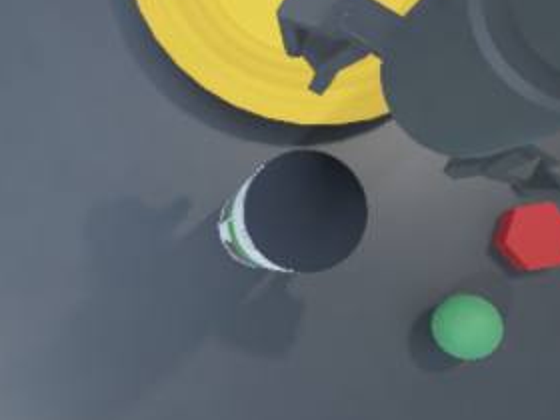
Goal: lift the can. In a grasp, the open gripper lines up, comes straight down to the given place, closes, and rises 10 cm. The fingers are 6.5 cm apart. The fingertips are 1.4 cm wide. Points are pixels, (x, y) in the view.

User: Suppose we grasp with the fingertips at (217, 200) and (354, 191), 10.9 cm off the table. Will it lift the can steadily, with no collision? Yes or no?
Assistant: Yes
